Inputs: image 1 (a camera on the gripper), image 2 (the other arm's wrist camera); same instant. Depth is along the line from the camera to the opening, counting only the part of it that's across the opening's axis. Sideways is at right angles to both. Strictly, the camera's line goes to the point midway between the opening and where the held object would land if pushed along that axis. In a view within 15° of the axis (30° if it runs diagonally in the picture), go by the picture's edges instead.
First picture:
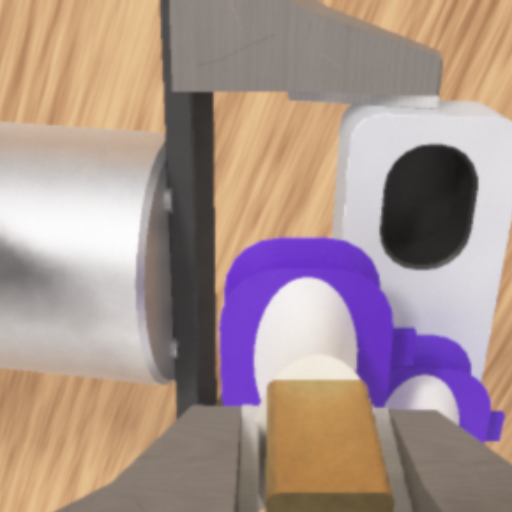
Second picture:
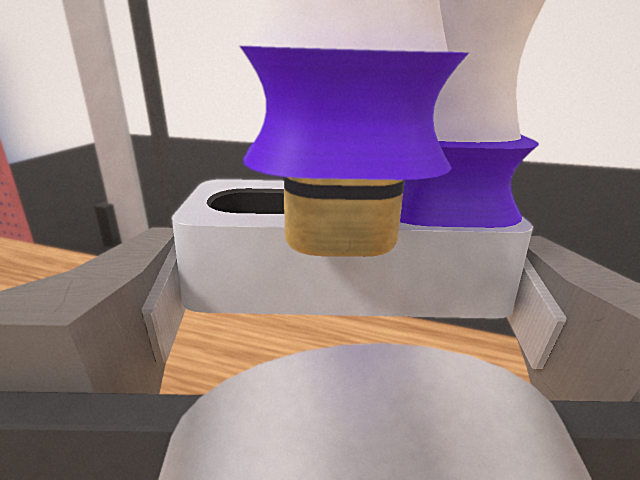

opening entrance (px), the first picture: (428, 209)
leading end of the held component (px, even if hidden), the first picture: (299, 293)
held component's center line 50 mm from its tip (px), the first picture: (311, 417)
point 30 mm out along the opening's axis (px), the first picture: (463, 260)
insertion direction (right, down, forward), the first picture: [-0.02, -0.51, 0.86]
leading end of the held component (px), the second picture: (340, 240)
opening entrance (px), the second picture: (260, 200)
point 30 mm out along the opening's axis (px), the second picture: (256, 59)
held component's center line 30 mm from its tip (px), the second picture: (349, 60)
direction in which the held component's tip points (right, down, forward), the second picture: [-0.03, 0.91, 0.41]
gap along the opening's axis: 1.0 mm
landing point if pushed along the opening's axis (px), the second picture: (340, 245)
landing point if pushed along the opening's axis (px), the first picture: (298, 291)
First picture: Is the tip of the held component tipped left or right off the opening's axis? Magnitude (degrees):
0°
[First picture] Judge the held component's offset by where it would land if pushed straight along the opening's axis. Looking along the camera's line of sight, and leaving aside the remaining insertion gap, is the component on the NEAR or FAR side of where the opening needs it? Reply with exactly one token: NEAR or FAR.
FAR
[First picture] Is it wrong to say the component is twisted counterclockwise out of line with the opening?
No
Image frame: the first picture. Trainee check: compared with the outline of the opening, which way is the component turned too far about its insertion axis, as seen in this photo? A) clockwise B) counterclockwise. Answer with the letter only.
B
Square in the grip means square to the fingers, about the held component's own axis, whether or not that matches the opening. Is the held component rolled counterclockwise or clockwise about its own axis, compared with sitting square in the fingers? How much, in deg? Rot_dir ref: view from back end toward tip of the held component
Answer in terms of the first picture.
counterclockwise, 2°
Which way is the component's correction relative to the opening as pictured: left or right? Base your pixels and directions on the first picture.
Right
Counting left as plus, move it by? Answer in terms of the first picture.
-29.1 mm
